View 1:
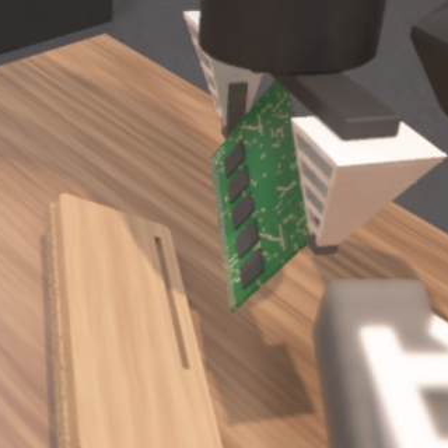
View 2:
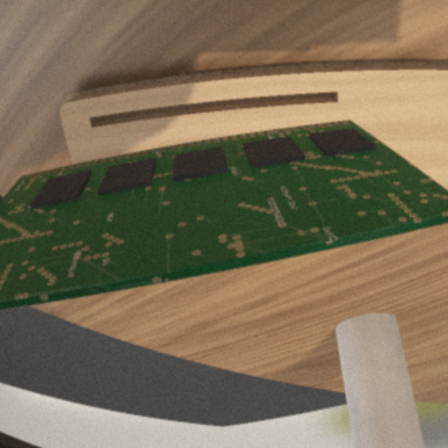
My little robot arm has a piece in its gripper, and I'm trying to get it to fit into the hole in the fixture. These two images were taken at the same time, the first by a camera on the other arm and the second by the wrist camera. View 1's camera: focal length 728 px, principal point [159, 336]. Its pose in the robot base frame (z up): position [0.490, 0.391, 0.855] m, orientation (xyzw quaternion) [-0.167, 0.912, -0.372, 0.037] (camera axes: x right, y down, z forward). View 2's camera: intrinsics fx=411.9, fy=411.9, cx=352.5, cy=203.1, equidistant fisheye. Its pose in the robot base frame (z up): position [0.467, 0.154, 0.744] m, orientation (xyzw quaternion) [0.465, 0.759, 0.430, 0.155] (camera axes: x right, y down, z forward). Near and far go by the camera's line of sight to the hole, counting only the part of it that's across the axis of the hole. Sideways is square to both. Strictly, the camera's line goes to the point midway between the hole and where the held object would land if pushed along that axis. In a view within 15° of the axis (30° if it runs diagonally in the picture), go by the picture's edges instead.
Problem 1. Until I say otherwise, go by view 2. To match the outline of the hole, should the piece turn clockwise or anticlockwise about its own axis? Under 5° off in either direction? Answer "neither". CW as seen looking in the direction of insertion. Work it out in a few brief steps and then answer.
Across its leading end, its midline runs from [29, 177] to [342, 123]
Matched to the hole, that would run from [29, 177] to [342, 123]
So it's rolled about 0°
Final answer: neither

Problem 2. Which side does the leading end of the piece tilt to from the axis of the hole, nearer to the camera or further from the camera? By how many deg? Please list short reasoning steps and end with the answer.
Leading end at [181, 146]
30 mm back along its center line: [178, 204]
If it were straight, that would be at [147, 215]
The difference has a component of 22.2 px nearer to the camera
At about 5.27 px/mm, that's 22.2 / 5.27 = 4.2 mm
Its tail end leans asin(4.2 / 30) = 8° that way, so its leading end points further from the camera
Final answer: 8° further

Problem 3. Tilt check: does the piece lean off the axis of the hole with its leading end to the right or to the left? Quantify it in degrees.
7° left

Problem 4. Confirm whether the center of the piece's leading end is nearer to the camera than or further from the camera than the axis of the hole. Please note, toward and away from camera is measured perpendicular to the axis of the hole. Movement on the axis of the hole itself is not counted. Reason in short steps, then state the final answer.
View 2: leading end at [181, 146], hole at [207, 107]
View 1: leading end at [220, 230], hole at [170, 297]
Let g be the gap along the axis, d the offset away from view 2's camera, and s the offset to the right in view 2
s ≈ -1.1 mm
In view 2 it looks 10.5 mm out along the axis: 0.31 g + 0.95 d + 0.01 s = 10.5
In view 1 it looks 32.9 mm out along the axis: 0.83 g + 0.05 d - 0.56 s = 32.9
Solving: g = 39.0 mm, d = -1.7 mm
Final answer: Nearer

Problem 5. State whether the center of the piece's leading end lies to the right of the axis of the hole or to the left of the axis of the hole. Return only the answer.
Left

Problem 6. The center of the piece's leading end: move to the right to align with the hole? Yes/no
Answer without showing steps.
Yes

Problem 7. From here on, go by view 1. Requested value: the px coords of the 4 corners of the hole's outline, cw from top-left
[154, 235], [160, 237], [190, 370], [182, 368]

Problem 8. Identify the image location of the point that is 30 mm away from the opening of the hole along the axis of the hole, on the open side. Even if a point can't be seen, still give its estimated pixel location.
[205, 245]

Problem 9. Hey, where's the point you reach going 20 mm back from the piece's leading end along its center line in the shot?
[250, 197]

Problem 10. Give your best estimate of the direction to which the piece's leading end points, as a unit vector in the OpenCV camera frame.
[-0.50, 0.50, 0.70]

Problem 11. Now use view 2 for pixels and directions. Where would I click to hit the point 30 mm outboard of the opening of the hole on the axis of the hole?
[190, 140]

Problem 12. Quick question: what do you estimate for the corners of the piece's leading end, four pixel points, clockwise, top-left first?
[28, 173], [342, 120], [342, 126], [30, 180]

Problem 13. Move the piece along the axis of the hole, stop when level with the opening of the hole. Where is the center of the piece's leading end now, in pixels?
[206, 101]

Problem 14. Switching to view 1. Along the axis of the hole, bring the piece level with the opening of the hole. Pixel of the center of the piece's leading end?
[174, 298]

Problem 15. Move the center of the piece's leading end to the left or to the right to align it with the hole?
Left

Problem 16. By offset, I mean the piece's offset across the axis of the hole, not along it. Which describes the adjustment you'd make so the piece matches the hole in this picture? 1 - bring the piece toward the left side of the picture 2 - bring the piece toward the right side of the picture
1
